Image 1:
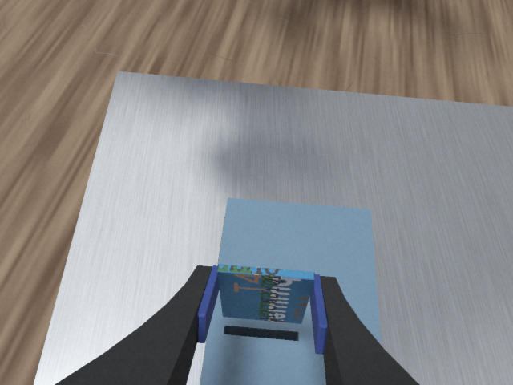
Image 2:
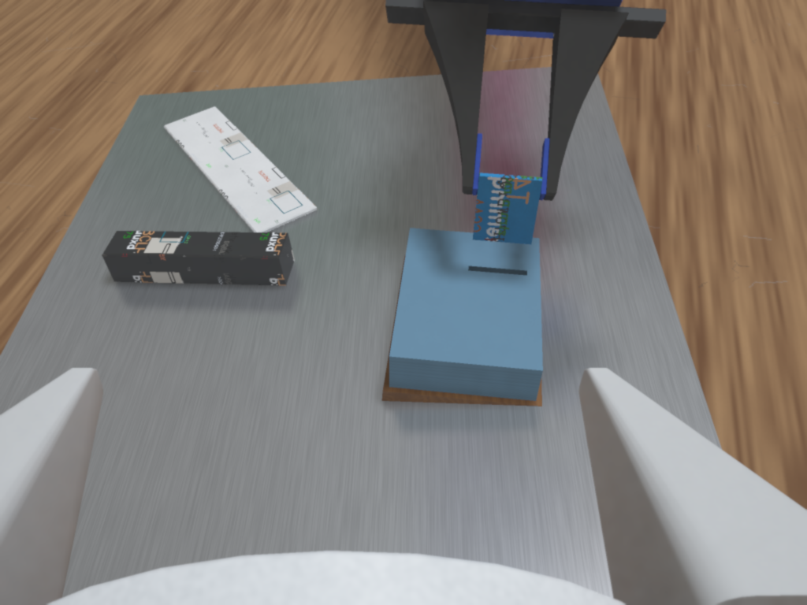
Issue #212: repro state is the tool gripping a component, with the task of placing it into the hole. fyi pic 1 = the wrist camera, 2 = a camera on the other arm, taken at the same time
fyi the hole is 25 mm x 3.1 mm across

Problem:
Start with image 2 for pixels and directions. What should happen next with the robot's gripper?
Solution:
It's lined up and straight, so guide it straight in.
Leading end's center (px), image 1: (262,317)
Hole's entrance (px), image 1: (261,333)
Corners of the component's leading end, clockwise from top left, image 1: (223,310), (301,317), (301,324), (222,317)
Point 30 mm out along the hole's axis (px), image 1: (263,298)
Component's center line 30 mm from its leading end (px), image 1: (265,275)
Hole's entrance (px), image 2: (497,270)
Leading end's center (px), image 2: (501,240)
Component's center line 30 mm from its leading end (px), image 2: (510,180)
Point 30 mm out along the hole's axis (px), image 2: (505,214)
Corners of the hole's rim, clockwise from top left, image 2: (468,265), (527,270), (527,275), (468,270)
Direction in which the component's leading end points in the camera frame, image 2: [-0.01, 0.71, 0.71]
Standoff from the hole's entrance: 16 mm
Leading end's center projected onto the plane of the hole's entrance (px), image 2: (497,270)
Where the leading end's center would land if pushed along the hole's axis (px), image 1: (261,334)

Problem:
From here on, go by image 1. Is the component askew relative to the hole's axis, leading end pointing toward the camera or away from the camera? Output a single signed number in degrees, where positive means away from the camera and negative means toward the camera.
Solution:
0.0

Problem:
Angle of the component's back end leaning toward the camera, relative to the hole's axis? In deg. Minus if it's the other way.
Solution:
0.0
